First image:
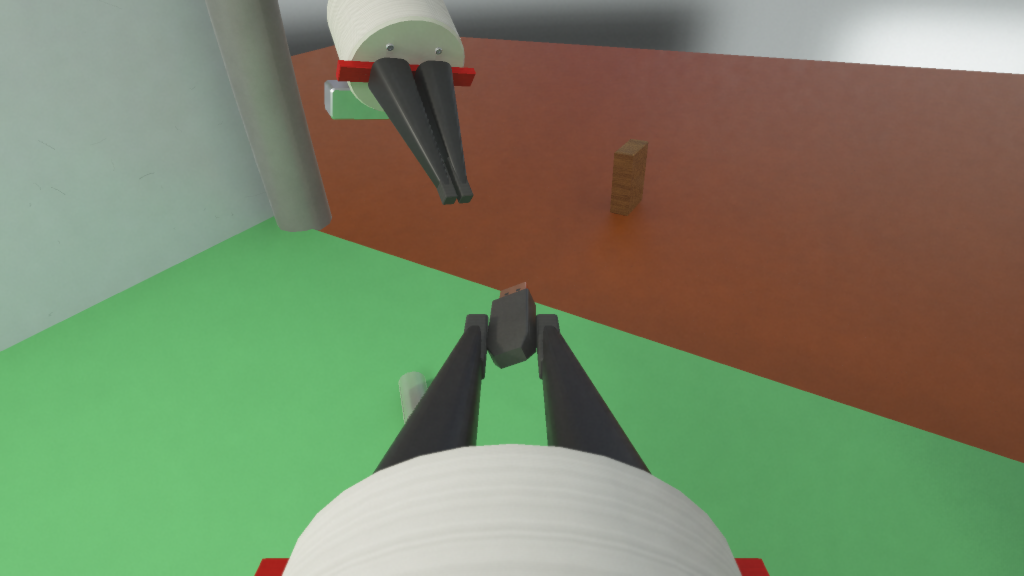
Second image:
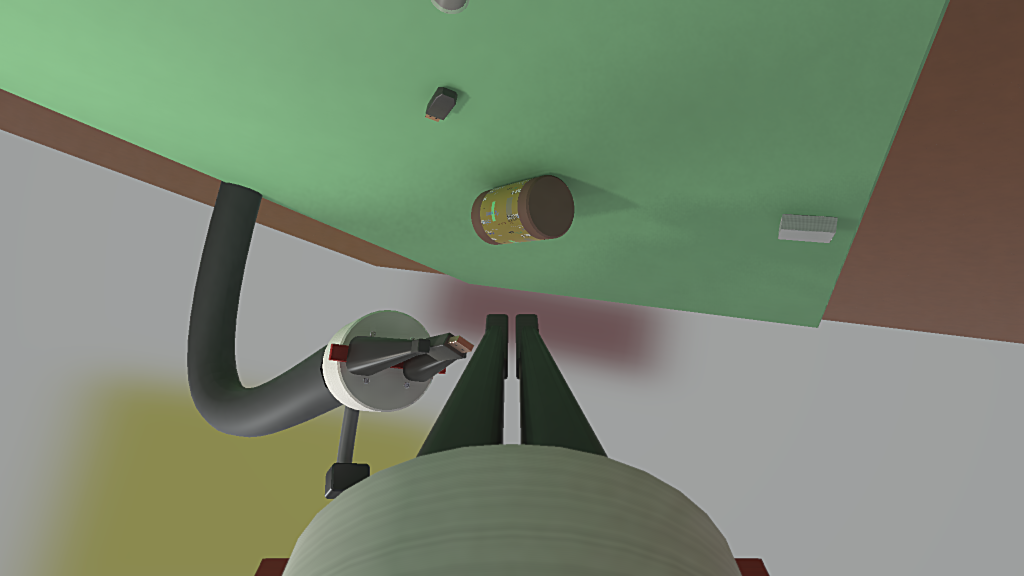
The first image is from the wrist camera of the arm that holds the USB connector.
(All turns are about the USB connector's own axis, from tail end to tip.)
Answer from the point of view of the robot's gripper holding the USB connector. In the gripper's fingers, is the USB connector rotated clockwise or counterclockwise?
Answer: counterclockwise
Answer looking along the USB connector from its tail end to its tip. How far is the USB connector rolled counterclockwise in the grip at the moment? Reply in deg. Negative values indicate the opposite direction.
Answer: 23
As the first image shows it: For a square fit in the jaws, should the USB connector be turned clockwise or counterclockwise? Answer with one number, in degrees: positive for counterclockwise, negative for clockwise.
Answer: -23
